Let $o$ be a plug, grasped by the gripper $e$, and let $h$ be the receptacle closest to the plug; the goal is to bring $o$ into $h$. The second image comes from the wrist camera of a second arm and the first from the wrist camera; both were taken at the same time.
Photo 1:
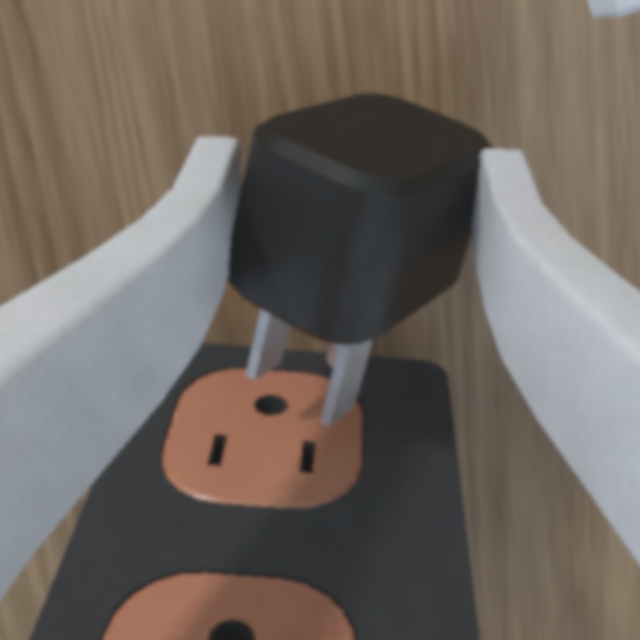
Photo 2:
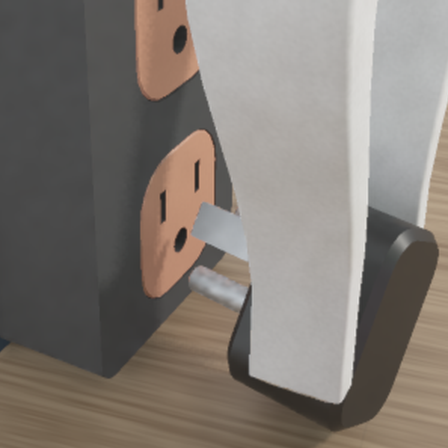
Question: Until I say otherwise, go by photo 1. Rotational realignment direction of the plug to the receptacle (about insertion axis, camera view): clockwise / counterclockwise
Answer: counterclockwise
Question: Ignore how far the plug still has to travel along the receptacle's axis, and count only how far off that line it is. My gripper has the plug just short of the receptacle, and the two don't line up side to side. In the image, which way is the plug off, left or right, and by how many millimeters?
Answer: Right, 7.1 mm
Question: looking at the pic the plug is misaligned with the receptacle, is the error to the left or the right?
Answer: to the right
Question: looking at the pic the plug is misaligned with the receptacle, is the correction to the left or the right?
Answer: to the left
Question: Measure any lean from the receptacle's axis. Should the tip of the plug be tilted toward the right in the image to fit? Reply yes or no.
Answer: yes
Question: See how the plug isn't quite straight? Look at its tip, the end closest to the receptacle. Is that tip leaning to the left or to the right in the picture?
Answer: Left
